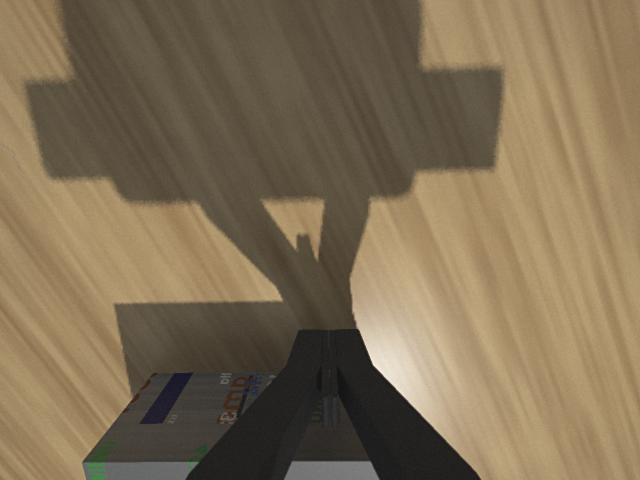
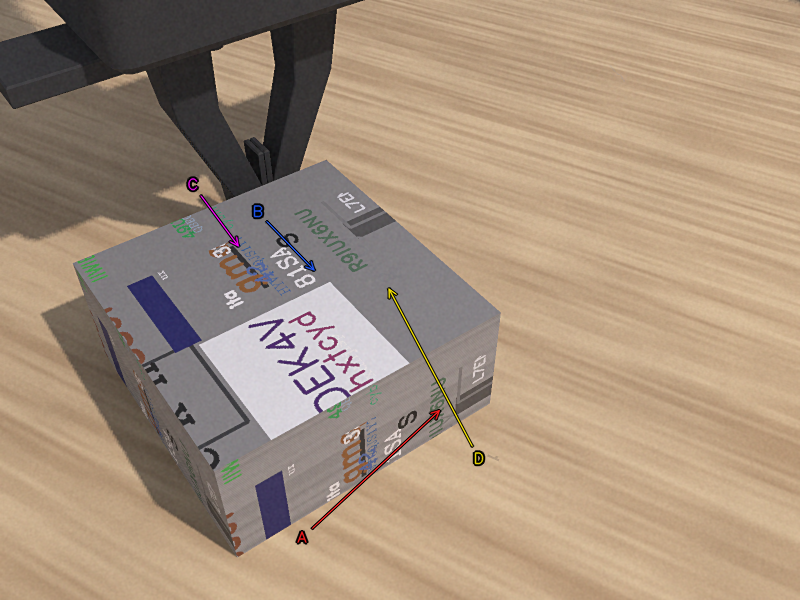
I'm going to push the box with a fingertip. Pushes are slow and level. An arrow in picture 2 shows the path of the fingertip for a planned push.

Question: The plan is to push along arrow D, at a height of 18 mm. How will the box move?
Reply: It slides, and turns counterclockwise by about 30° (seen from above).
